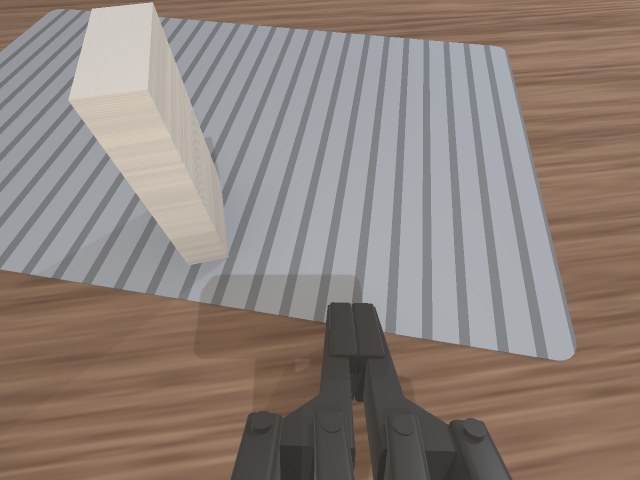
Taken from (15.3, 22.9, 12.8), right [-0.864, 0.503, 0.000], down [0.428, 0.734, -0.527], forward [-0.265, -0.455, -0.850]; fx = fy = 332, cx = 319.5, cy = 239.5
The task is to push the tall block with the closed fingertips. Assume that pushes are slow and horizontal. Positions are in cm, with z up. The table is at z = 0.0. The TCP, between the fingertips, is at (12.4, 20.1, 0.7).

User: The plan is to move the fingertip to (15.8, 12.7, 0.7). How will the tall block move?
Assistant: It slides, and turns clockwise by about 45° (seen from above).

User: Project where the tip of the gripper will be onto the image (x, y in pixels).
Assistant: (195, 219)

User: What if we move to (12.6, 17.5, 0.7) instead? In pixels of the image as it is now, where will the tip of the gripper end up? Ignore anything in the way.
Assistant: (311, 270)

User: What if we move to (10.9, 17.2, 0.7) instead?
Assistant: (342, 247)

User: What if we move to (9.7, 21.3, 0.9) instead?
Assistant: (429, 311)
